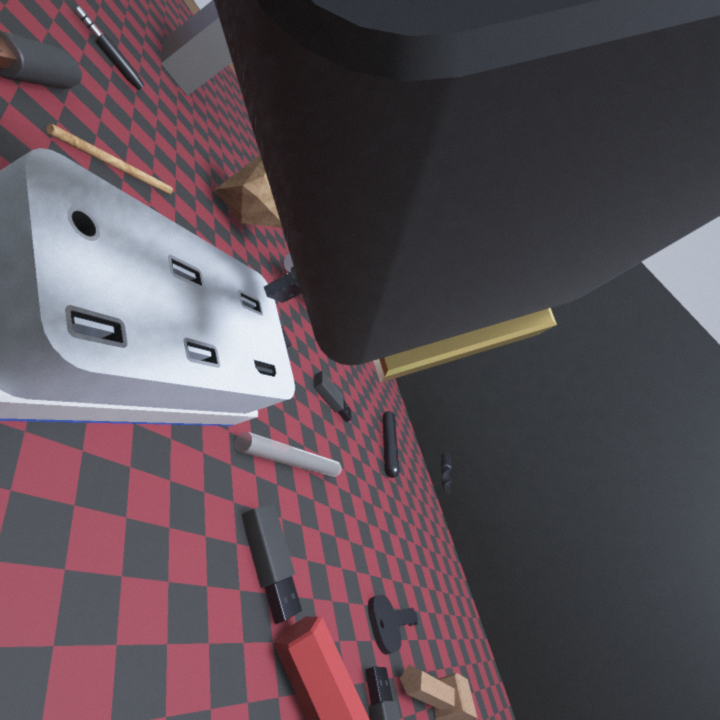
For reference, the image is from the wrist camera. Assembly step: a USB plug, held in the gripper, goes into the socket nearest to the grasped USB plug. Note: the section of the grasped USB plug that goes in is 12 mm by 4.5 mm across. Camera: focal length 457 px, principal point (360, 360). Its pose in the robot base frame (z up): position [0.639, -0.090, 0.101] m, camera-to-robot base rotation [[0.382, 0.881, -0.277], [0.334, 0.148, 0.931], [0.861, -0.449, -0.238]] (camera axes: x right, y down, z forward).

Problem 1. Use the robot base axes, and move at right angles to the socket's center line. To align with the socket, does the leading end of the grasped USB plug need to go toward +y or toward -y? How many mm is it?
1 mm -y
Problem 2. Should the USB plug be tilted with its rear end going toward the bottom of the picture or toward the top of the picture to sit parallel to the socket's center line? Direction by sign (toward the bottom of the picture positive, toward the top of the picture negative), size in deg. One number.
3
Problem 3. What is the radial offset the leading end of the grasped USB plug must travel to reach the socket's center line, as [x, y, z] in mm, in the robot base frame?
[0.0, -1.2, 0.0]
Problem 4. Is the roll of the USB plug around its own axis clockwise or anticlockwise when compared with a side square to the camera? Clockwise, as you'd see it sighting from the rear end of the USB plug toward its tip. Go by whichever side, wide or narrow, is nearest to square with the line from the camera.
Clockwise
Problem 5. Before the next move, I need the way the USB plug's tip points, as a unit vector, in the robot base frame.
[-0.07, 0.00, -1.00]
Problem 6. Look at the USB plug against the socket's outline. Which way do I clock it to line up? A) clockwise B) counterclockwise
A
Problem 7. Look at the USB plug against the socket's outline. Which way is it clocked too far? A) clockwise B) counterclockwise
B
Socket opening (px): (251, 303)
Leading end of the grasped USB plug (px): (272, 295)
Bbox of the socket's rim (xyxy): [239, 292, 261, 313]
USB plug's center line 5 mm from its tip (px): (284, 289)
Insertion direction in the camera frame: [-0.90, 0.33, 0.27]
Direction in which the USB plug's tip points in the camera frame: [-0.89, 0.39, 0.26]
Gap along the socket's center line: 9 mm
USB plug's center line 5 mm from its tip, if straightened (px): (284, 290)
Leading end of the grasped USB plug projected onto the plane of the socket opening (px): (252, 303)
